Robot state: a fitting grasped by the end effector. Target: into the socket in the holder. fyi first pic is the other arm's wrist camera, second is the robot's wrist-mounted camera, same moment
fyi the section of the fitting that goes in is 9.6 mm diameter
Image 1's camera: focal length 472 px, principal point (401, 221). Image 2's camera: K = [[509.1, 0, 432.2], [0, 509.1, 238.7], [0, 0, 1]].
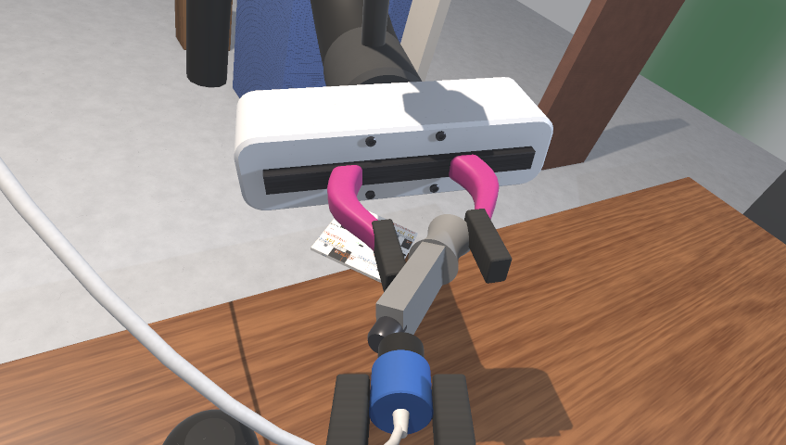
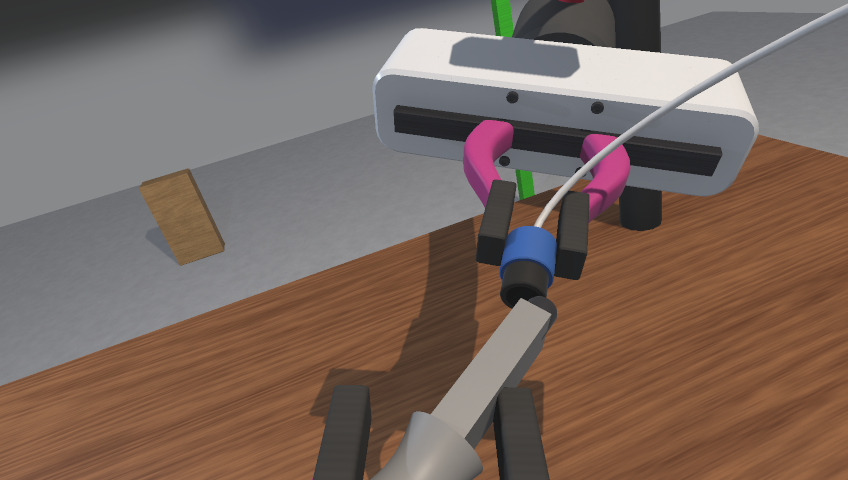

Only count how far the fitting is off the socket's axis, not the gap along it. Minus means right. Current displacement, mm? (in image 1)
6.7 mm

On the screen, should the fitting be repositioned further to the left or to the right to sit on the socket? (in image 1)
It should be repositioned further to the right.

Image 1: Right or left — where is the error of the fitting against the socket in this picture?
Left

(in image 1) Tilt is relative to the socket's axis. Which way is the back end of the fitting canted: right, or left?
It's canted right.

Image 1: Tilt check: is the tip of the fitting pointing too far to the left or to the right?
left
